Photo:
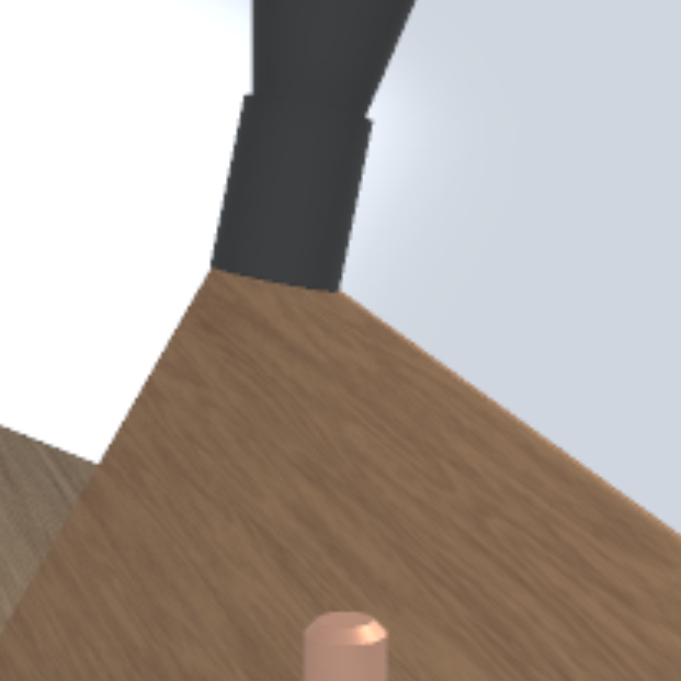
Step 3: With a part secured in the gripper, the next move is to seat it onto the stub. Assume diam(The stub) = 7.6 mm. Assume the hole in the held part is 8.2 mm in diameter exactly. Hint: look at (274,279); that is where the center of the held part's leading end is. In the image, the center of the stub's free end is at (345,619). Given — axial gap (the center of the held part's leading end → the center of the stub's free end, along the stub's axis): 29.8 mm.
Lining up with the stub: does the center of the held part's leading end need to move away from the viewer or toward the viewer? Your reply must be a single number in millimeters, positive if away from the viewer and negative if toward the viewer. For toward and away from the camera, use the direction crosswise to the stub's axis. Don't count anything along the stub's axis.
-15.3
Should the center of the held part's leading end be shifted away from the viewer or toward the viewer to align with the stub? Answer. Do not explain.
Toward
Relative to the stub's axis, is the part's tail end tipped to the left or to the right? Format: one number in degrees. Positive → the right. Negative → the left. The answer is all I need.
11
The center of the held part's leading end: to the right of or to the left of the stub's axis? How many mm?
6.7 mm left
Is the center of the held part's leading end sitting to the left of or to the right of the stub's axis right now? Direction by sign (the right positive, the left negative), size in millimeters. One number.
-6.7
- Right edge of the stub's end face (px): (373,619)
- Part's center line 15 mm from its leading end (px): (303,132)
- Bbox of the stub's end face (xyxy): [317, 611, 373, 627]
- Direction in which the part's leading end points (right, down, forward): [-0.20, 0.98, -0.01]
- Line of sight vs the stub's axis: 74 deg
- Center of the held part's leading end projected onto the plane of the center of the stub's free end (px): (274,575)
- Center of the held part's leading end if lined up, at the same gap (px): (345,292)
